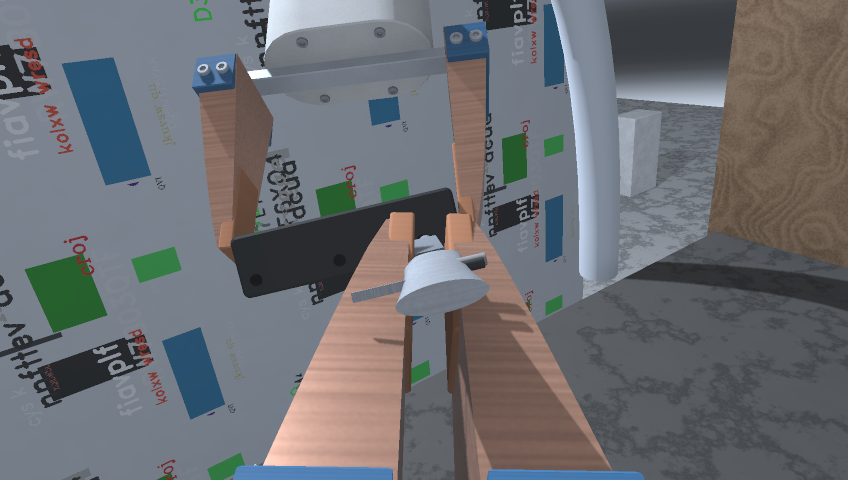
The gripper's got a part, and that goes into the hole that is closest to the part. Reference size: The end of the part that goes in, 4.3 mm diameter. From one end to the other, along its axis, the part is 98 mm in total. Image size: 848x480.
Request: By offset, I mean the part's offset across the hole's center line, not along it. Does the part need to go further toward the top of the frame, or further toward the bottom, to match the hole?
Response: Further toward the bottom
